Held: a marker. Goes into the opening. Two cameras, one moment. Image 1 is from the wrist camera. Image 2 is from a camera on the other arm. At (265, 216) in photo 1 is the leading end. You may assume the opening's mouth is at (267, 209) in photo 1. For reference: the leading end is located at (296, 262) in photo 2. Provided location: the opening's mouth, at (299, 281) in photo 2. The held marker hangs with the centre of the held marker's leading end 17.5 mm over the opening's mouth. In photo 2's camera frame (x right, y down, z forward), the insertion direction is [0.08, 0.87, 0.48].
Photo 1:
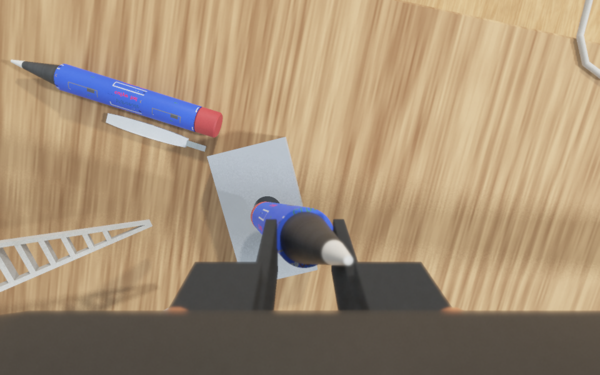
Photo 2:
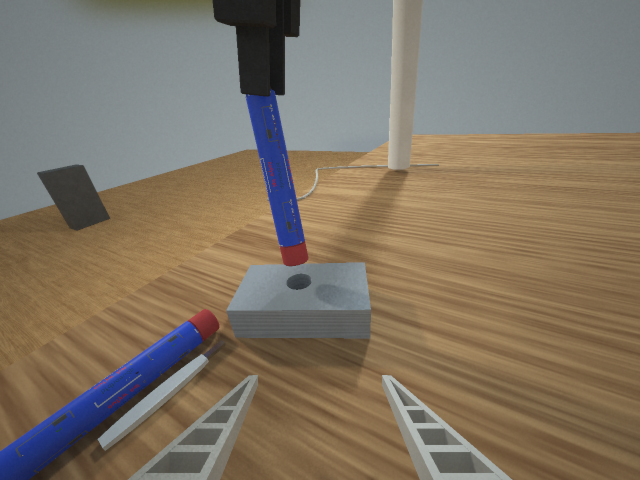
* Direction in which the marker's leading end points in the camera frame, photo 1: [-0.21, 0.02, 0.98]
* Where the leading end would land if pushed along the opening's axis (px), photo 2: (299, 281)
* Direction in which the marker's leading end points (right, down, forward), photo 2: [0.18, 0.96, 0.23]
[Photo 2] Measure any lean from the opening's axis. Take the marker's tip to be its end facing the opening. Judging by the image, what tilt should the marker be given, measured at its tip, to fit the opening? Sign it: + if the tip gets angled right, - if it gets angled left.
-4°
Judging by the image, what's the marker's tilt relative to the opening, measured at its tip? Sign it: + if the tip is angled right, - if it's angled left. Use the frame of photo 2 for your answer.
4°
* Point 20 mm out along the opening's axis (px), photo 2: (295, 259)
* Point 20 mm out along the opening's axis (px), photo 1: (264, 217)
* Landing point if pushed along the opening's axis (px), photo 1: (267, 210)
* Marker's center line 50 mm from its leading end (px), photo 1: (276, 222)
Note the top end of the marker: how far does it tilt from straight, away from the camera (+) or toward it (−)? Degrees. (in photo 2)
16°
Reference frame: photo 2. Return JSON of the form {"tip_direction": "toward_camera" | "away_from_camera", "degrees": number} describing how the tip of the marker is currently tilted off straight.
{"tip_direction": "toward_camera", "degrees": 16}
